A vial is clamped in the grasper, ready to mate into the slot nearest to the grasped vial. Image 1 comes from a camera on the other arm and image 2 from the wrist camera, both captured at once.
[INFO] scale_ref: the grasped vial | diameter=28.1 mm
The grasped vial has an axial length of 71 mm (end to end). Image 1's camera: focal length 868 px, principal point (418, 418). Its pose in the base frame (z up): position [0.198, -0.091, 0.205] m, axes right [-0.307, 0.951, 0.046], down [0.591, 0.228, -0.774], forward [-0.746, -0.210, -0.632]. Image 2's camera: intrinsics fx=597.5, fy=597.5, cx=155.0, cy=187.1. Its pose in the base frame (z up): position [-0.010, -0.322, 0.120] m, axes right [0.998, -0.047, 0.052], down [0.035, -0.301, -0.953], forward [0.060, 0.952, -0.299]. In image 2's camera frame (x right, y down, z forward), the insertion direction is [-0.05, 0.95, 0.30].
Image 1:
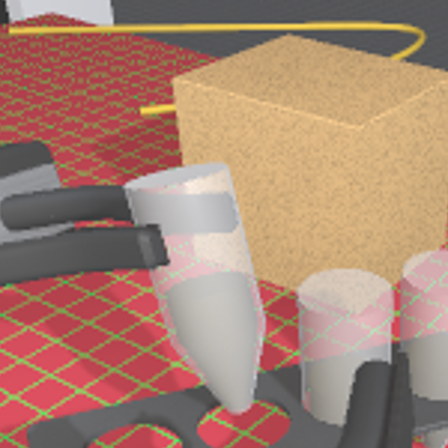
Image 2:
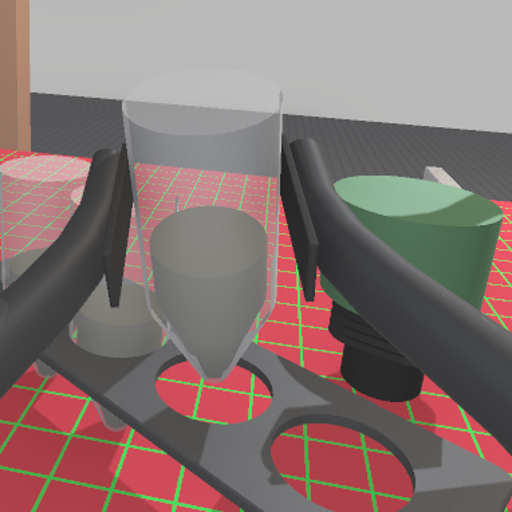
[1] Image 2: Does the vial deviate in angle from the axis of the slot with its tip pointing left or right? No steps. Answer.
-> right

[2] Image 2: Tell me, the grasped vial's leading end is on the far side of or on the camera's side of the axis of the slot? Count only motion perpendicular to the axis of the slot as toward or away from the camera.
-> camera's side

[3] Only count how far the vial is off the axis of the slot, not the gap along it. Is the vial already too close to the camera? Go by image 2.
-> Yes

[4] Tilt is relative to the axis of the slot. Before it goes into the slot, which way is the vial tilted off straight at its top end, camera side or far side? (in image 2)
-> Camera side

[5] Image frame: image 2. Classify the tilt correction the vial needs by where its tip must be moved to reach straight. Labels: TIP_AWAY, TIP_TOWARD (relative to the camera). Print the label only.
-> TIP_TOWARD
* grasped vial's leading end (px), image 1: (239, 408)
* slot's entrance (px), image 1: (243, 421)
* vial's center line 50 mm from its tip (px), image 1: (196, 250)
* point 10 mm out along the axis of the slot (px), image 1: (241, 396)
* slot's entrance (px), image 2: (213, 384)
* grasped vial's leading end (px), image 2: (214, 371)
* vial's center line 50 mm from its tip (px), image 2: (205, 197)
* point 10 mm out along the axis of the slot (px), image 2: (216, 348)
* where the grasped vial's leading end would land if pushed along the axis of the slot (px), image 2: (212, 386)
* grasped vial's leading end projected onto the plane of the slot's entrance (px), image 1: (241, 420)
